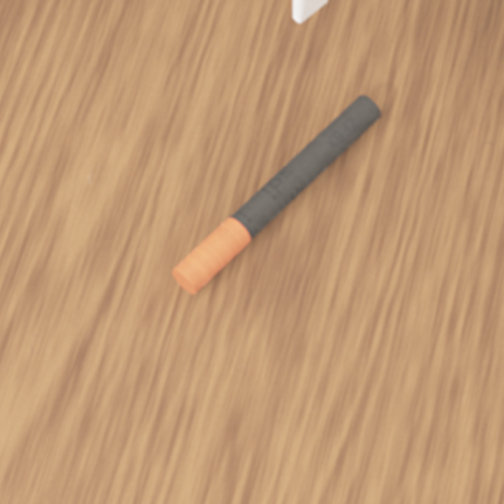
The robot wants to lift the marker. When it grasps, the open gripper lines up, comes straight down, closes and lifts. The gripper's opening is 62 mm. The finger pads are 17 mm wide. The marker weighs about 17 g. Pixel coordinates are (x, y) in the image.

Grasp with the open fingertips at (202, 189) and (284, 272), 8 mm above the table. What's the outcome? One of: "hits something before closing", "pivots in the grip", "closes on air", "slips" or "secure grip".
secure grip
